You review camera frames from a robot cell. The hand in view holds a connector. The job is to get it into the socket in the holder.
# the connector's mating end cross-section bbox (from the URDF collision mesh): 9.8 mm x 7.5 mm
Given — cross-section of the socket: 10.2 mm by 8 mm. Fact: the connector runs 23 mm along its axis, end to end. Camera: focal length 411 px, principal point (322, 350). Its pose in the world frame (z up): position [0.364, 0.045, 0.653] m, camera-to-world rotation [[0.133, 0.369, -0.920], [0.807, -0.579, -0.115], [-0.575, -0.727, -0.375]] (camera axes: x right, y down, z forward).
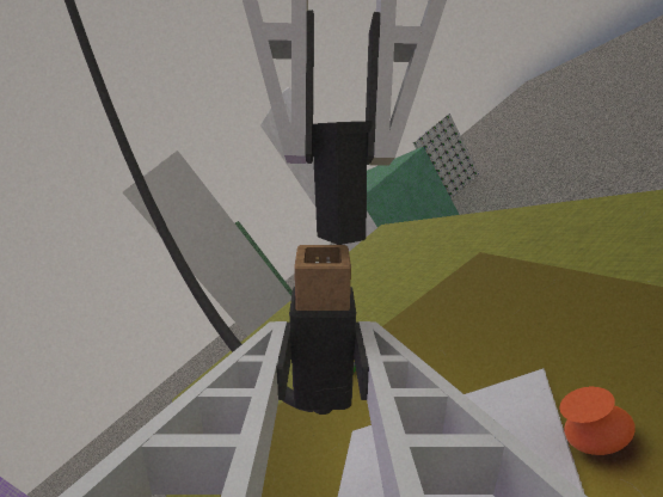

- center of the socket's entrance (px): (322, 255)
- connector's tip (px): (341, 238)
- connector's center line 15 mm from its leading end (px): (339, 165)
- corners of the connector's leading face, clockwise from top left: (315, 237), (343, 232), (367, 240), (338, 245)
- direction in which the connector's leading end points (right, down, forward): [0.04, 0.88, 0.47]
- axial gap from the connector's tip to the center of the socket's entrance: 0.26 cm
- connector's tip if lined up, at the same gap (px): (322, 243)
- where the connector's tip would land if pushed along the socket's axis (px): (340, 249)
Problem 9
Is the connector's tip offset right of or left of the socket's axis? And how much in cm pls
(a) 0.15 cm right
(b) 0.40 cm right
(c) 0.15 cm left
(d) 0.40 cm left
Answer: b
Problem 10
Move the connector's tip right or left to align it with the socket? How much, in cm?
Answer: 0.40 cm left
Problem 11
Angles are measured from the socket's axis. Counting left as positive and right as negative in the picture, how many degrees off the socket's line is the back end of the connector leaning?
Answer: 2°
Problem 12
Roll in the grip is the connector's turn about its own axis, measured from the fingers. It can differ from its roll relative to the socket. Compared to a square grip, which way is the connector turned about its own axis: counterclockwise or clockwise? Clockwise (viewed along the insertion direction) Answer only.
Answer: counterclockwise
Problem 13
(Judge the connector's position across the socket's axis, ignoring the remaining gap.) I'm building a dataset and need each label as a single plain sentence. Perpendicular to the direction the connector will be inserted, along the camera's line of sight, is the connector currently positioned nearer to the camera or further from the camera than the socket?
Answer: It is positioned further from the camera.
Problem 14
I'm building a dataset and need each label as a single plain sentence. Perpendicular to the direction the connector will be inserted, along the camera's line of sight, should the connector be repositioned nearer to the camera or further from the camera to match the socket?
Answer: It should be repositioned nearer to the camera.
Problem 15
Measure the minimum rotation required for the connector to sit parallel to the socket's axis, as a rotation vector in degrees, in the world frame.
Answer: [-2, 4, -3]
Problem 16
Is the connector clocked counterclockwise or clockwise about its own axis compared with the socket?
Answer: counterclockwise
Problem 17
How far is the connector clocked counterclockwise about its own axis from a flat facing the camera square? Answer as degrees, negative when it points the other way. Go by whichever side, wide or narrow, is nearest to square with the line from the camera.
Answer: 32
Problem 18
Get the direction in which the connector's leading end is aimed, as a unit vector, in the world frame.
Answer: [-0.11, -0.53, -0.84]
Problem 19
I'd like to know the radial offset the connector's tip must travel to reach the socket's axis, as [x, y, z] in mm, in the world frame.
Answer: [2.7, -4.0, 2.1]
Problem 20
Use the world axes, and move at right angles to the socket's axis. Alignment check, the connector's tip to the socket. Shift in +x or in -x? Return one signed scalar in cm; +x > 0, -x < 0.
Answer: 0.27
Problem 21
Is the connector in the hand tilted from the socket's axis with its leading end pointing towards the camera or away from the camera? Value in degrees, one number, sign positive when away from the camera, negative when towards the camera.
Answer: -5
